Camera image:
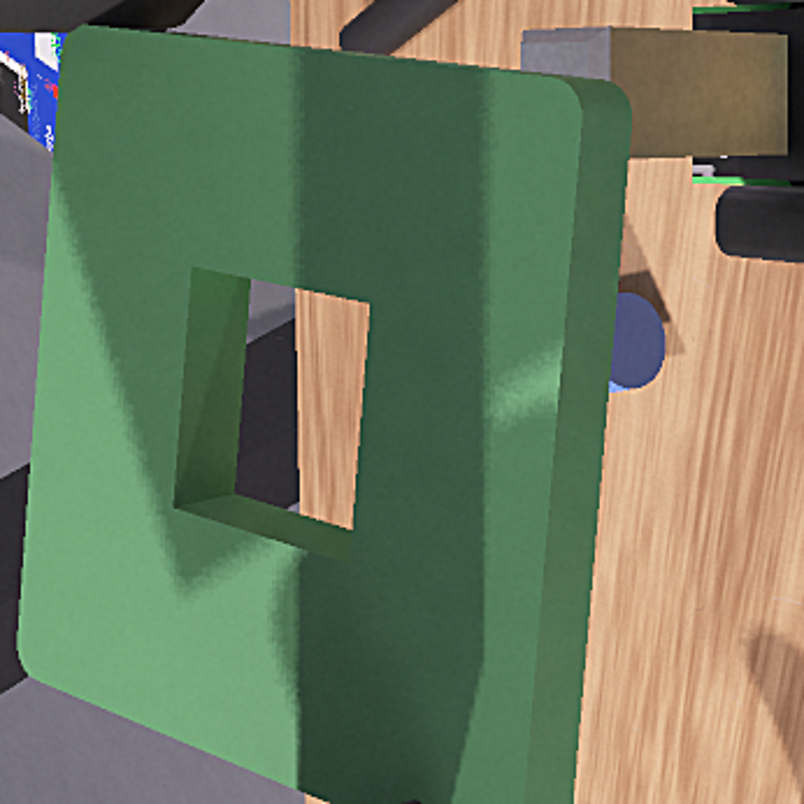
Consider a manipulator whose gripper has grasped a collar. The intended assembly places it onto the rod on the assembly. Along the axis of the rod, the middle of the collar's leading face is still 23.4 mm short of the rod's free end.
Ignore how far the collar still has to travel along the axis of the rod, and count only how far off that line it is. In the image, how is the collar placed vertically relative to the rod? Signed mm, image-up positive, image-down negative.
-19 mm
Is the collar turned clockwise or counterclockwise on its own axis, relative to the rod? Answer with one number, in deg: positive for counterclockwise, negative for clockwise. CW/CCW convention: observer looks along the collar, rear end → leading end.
-5
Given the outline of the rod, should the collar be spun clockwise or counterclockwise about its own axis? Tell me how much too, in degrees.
5° counterclockwise
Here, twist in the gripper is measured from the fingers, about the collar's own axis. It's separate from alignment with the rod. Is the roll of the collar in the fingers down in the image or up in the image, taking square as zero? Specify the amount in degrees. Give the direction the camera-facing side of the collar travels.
30° down
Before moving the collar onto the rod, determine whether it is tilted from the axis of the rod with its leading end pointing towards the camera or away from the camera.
Away
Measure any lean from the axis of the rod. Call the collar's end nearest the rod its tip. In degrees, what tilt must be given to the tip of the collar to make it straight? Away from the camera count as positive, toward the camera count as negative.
-10°
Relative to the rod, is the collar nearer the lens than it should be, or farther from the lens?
Nearer
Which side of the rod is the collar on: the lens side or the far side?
the lens side
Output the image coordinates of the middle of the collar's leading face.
(327, 399)
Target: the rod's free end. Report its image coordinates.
(553, 93)
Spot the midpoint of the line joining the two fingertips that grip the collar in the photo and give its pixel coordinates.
(287, 375)
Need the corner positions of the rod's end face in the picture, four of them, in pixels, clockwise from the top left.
(520, 43), (588, 41), (588, 144), (520, 143)
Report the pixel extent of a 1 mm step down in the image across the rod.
13.5
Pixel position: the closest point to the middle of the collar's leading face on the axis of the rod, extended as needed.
(272, 90)
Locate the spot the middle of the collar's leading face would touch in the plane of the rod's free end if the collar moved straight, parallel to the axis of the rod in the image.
(609, 356)
